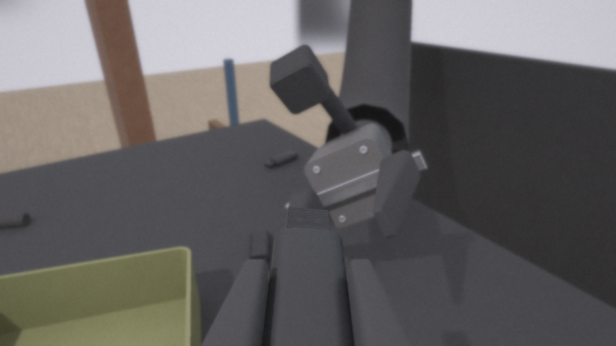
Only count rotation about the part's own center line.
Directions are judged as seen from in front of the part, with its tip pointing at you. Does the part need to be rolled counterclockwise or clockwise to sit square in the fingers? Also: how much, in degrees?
5.7 degrees clockwise
